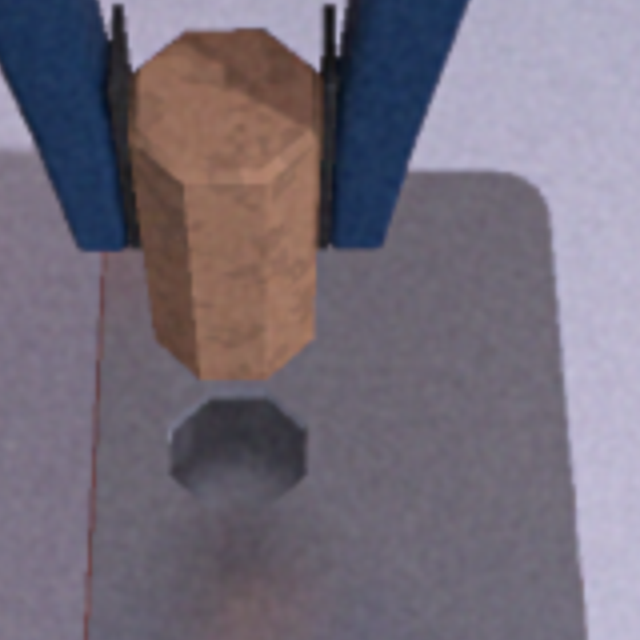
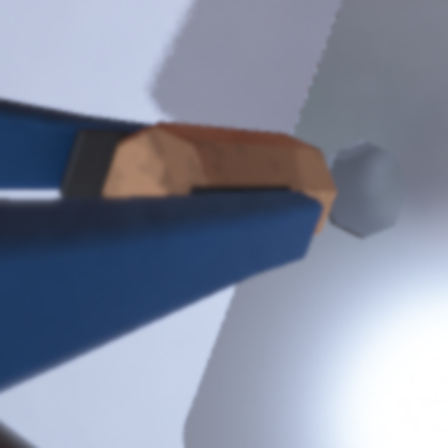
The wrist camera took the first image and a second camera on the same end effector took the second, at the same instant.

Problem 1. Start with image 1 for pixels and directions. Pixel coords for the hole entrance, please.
(238, 448)

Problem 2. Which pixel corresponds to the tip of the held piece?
(234, 315)

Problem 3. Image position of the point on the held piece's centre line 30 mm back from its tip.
(226, 137)

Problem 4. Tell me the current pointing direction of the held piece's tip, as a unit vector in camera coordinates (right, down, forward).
[0.01, 0.39, 0.92]

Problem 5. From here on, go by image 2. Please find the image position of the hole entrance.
(362, 189)

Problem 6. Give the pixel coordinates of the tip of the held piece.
(287, 190)

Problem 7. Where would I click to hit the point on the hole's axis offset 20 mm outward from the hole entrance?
(316, 190)

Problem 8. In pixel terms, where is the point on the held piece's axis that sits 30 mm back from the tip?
(179, 192)

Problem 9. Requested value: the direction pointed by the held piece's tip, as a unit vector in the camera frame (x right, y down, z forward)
[0.47, -0.02, 0.88]

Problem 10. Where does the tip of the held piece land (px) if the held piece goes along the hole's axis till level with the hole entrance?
(362, 189)

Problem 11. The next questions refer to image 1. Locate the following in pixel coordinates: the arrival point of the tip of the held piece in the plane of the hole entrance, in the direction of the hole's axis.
(238, 448)

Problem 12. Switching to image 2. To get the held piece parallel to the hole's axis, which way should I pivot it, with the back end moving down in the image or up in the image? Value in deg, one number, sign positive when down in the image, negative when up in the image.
0
